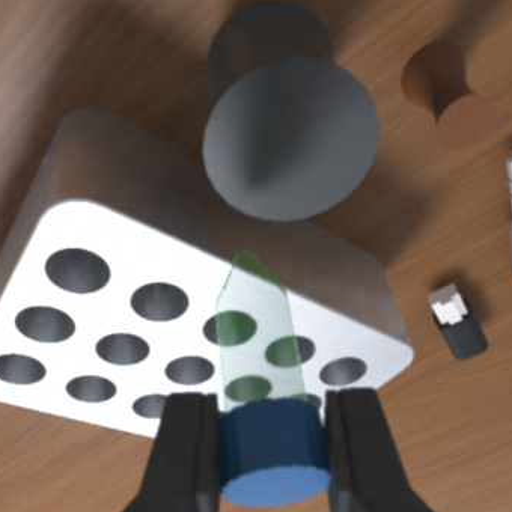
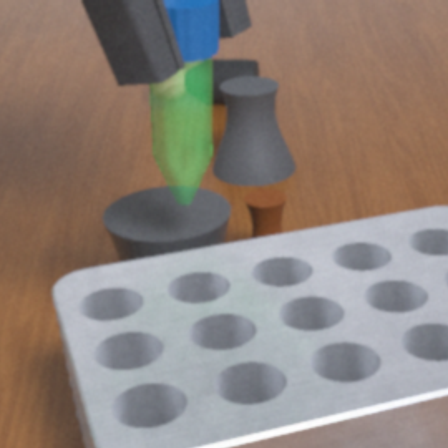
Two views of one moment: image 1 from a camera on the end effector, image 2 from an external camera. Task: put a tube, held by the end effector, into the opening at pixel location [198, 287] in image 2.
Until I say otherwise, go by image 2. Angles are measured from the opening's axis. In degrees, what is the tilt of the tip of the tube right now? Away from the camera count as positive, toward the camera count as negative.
+3°
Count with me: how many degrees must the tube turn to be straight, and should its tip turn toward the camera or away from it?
3 degrees, toward the camera.
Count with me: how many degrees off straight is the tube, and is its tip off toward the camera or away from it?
3 degrees, away from the camera.
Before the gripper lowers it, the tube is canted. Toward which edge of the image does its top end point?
Right
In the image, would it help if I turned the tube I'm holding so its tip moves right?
Yes
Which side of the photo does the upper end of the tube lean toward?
The right.
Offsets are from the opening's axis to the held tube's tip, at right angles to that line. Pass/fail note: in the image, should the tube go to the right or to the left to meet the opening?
To the right
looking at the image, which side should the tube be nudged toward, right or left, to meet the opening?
right
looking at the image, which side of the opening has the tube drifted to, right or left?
left
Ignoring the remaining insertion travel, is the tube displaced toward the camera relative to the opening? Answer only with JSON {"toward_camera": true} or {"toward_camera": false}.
{"toward_camera": false}
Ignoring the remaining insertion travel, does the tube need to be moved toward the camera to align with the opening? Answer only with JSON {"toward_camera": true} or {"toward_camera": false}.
{"toward_camera": true}
